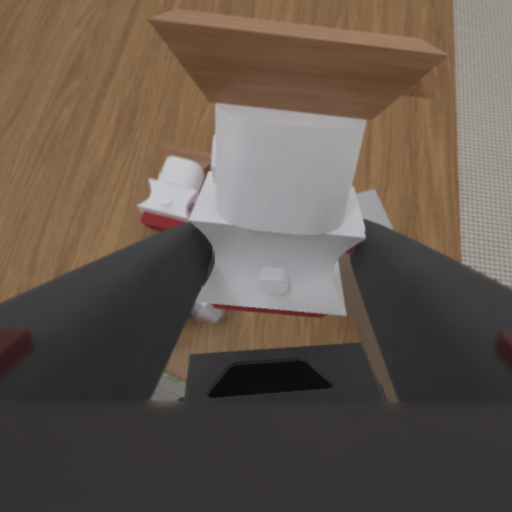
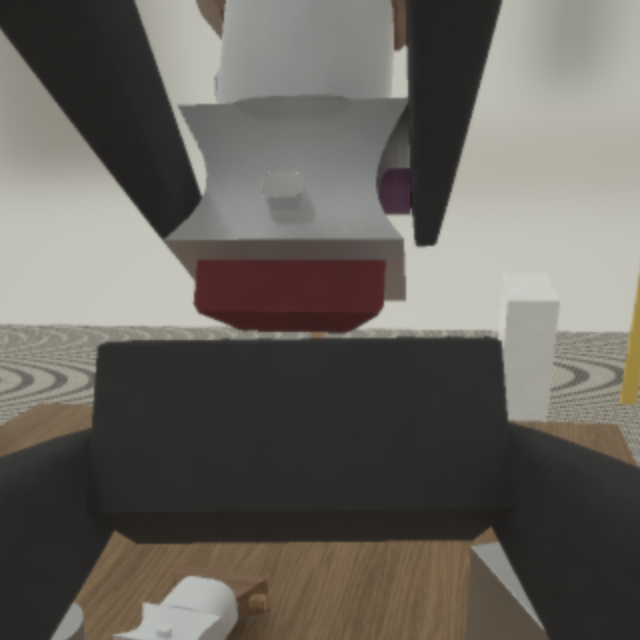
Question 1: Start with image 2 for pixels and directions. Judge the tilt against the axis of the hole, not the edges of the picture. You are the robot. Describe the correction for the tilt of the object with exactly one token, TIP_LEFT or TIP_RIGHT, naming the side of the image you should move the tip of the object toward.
TIP_RIGHT
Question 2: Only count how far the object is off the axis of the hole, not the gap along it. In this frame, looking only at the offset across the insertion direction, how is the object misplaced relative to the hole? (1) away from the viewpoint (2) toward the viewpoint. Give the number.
1
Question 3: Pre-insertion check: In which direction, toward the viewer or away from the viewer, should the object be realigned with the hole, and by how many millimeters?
Toward the viewer, 15.8 mm
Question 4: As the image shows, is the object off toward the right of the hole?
Yes
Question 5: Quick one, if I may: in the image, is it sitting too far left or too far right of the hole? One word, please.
right
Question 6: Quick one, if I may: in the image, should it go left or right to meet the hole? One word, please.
left
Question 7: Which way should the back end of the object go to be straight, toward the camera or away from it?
Away from the camera, by 7°.
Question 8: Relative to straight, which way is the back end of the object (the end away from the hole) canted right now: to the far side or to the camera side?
Camera side
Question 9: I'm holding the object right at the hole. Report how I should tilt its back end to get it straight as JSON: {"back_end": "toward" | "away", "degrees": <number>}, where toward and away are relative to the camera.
{"back_end": "away", "degrees": 7}
